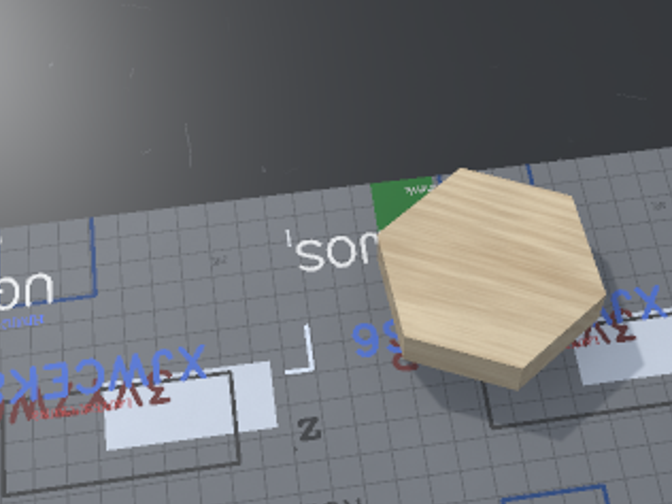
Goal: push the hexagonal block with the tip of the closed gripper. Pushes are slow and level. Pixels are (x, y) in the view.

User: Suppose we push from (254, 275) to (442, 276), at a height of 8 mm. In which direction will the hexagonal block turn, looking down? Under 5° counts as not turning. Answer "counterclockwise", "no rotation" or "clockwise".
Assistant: no rotation
